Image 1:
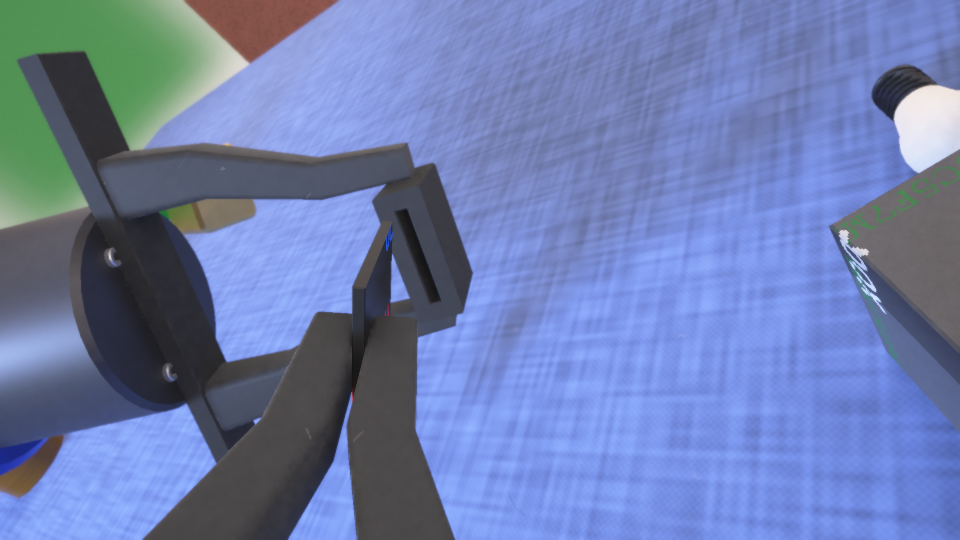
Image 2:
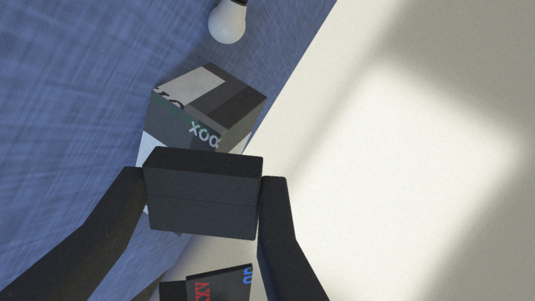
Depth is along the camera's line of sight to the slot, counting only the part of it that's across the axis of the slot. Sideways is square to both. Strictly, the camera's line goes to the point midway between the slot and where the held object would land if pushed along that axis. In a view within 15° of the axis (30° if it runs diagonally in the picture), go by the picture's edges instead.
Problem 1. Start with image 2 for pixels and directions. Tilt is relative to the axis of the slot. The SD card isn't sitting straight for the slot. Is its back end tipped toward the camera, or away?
Away

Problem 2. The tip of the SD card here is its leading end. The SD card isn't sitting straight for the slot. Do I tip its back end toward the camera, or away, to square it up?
Toward

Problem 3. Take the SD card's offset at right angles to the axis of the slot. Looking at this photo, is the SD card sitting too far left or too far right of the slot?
It's sitting too far right.

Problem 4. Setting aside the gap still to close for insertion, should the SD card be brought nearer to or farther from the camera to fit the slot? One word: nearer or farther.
farther

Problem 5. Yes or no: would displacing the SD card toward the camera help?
No

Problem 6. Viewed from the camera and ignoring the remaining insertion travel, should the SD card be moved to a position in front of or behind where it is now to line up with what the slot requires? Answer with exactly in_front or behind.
behind
